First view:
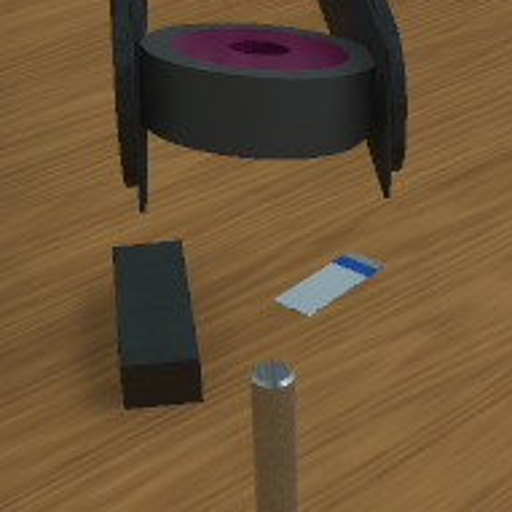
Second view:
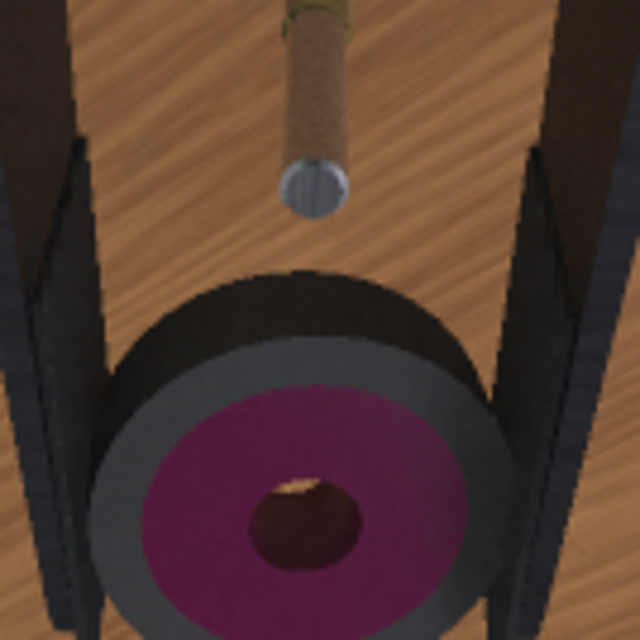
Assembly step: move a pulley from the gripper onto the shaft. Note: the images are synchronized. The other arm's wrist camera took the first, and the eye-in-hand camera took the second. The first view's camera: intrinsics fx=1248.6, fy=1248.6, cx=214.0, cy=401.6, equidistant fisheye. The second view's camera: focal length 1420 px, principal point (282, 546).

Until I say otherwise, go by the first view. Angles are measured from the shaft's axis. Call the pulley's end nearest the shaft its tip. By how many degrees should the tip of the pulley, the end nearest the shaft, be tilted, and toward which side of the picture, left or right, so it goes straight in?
7° to the right
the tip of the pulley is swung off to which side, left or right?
left
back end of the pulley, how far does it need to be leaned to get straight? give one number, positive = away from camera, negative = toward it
-7°
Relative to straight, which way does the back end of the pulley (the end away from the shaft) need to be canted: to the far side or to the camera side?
Camera side
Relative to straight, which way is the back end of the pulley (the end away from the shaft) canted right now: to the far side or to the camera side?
Far side
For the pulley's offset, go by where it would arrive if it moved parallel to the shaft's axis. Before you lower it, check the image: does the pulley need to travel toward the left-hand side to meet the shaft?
No
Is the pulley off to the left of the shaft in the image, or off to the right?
It's off to the left.
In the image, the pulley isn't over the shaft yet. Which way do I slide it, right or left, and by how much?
Right, 1.6 mm
